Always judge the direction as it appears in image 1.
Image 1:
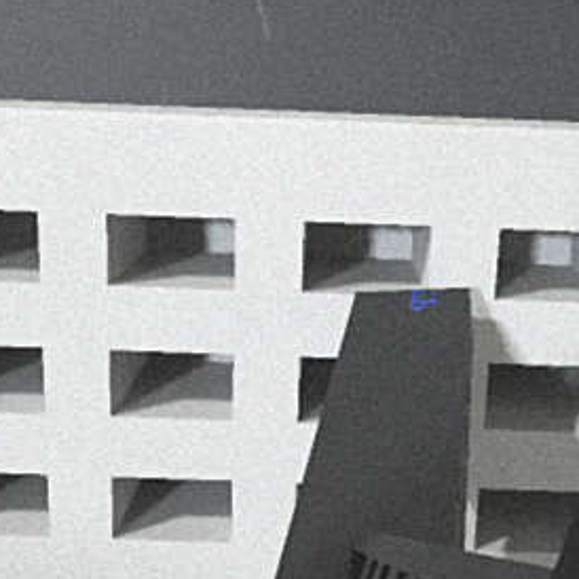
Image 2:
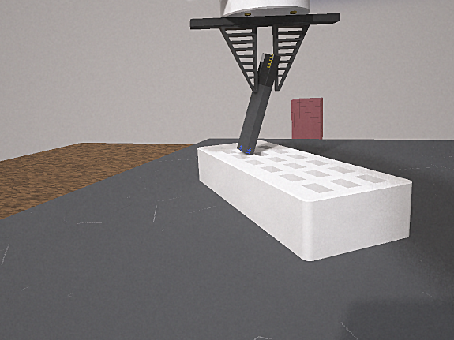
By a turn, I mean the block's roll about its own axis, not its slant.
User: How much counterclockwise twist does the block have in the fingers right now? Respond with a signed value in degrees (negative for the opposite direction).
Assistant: 22

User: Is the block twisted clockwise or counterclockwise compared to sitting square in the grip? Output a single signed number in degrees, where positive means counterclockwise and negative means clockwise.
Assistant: 22
